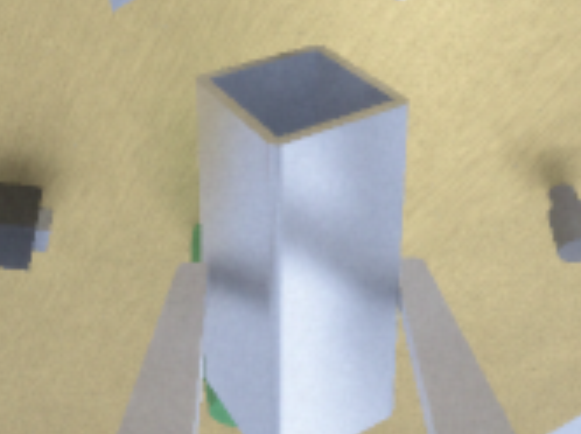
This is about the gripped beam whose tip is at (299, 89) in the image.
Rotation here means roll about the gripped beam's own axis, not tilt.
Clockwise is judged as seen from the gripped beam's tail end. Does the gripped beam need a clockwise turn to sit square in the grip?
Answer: no

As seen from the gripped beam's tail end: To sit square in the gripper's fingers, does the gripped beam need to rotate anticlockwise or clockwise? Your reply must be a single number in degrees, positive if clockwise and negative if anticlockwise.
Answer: -30

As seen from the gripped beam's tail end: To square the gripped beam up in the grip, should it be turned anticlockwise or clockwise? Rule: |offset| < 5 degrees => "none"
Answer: anticlockwise

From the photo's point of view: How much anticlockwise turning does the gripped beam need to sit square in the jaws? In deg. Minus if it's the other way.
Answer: -30
